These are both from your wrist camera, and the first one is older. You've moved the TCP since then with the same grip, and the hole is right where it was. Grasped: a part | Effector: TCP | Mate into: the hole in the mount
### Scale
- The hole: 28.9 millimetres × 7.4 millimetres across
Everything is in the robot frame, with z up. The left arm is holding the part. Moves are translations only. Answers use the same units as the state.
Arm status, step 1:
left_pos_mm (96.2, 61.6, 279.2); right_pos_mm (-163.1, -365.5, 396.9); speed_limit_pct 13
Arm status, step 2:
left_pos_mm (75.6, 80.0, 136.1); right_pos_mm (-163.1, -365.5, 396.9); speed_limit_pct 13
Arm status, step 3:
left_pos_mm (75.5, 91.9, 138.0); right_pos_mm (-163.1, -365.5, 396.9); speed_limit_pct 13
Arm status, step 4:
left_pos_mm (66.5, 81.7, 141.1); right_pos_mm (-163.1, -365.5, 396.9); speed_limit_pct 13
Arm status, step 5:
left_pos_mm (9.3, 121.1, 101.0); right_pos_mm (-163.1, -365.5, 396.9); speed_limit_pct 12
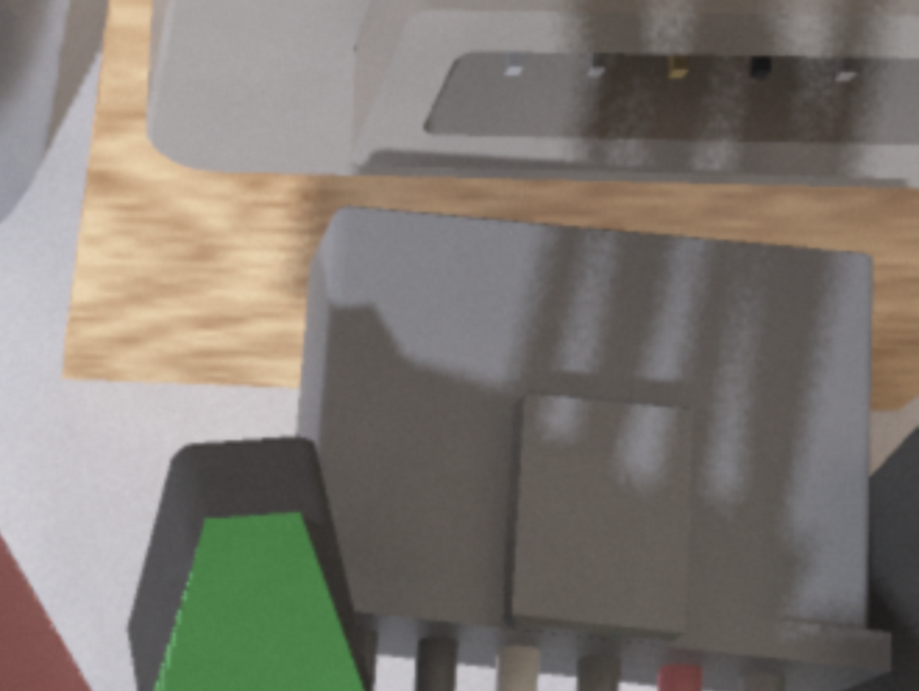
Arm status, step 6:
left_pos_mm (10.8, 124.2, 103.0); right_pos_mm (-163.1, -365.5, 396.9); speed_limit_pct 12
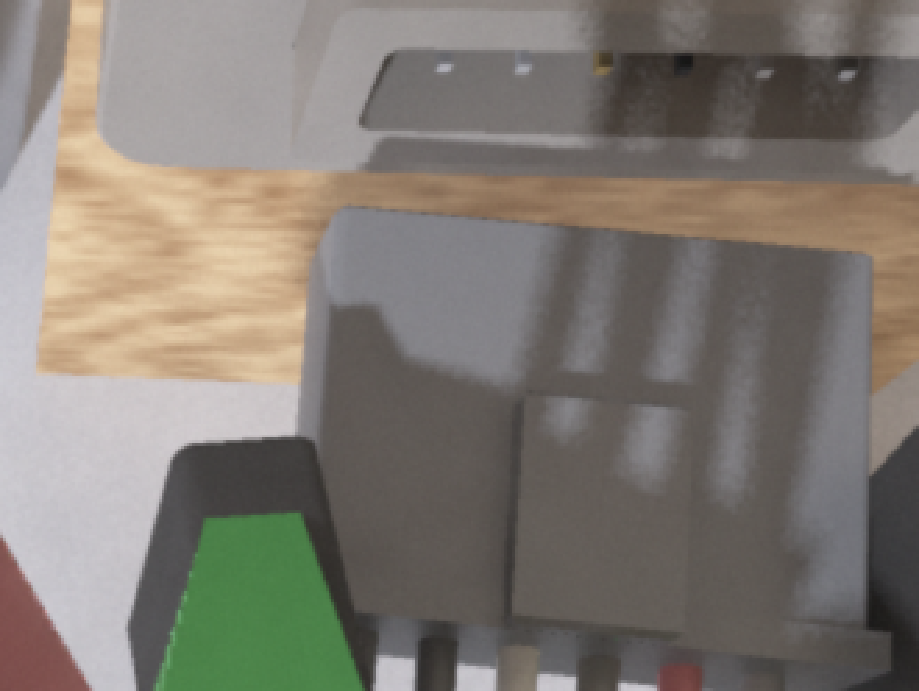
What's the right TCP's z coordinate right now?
396.9 mm
